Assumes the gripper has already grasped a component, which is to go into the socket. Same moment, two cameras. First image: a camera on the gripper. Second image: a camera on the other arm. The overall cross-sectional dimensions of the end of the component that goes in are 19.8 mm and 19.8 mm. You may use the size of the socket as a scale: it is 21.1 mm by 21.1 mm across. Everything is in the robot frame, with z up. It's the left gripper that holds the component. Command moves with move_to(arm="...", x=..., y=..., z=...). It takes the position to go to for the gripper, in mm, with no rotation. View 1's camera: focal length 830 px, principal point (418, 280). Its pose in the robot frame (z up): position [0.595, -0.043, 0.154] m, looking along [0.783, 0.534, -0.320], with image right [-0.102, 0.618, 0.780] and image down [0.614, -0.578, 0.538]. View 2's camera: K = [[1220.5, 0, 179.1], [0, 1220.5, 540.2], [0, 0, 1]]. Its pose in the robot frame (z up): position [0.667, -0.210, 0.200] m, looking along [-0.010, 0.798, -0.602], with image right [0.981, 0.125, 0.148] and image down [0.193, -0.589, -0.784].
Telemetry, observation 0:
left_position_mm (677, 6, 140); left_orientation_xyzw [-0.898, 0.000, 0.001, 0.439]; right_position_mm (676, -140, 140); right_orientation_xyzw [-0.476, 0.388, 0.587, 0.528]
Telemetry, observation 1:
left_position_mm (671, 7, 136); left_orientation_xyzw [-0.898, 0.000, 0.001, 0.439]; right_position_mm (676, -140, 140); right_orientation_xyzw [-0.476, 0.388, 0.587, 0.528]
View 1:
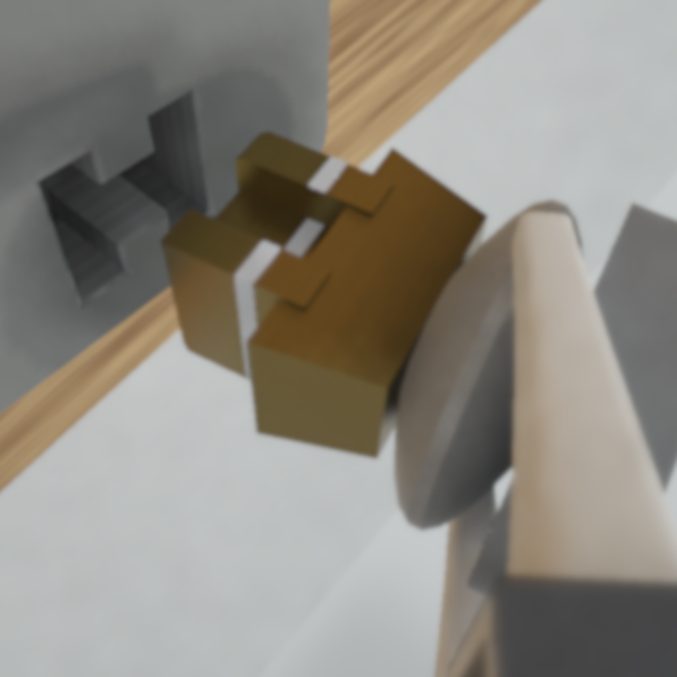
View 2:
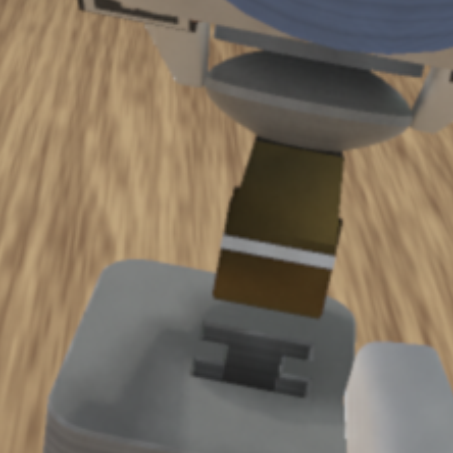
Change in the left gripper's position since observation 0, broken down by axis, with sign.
(-6, 1, -4)

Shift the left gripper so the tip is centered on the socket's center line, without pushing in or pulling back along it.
move_to(arm="left", x=671, y=5, z=136)

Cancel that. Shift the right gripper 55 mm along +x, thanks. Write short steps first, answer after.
Now at (676, -140, 140)
Move by (55, 0, 0)
x: 676 + 55 = 731
y: -140 + 0 = -140
z: 140 + 0 = 140
So: move_to(arm="right", x=731, y=-140, z=140)
